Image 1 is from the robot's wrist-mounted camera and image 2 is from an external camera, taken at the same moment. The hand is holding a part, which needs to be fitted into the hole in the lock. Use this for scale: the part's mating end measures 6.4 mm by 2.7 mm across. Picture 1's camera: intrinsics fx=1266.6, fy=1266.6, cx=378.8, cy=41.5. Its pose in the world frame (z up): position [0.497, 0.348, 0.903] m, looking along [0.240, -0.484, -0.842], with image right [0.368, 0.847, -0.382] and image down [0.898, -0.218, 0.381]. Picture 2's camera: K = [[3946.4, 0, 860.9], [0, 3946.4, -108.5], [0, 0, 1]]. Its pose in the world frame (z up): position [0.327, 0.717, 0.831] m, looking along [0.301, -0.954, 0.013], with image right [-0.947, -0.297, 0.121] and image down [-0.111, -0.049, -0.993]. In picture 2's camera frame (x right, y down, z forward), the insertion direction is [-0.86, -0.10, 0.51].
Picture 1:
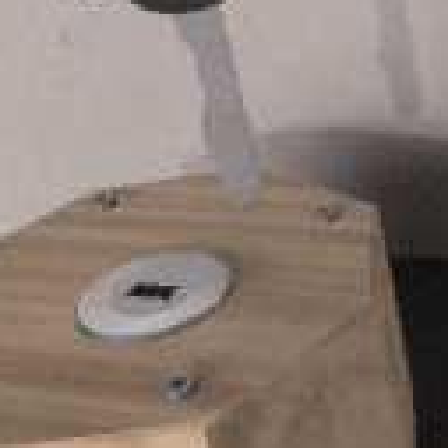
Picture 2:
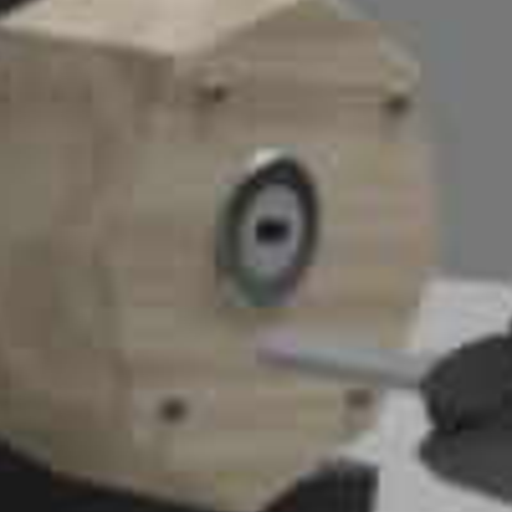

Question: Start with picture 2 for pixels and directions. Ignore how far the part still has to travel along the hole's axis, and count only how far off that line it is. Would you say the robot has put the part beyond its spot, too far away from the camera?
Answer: No
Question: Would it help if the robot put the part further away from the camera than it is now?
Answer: Yes
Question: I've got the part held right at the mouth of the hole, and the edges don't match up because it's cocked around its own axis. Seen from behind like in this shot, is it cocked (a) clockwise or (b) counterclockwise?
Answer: b
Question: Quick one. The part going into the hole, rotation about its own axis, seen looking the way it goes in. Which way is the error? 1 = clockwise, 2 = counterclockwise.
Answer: 2
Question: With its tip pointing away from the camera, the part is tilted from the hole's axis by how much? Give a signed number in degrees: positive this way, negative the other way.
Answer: 0
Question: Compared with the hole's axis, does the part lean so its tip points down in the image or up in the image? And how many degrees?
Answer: 1 degree down
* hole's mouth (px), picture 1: (152,291)
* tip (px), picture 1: (242,199)
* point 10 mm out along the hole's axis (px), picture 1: (135,227)
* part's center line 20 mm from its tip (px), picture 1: (210,70)
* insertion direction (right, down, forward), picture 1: [0.17, 0.92, 0.34]
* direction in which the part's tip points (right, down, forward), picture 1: [0.18, 0.92, 0.36]
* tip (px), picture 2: (260,343)
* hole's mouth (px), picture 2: (271,231)
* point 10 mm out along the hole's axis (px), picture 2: (330,242)
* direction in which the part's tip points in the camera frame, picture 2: [-0.86, -0.08, 0.50]
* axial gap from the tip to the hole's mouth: 7 mm
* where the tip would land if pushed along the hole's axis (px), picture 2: (219,335)
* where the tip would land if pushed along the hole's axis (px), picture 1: (252,242)
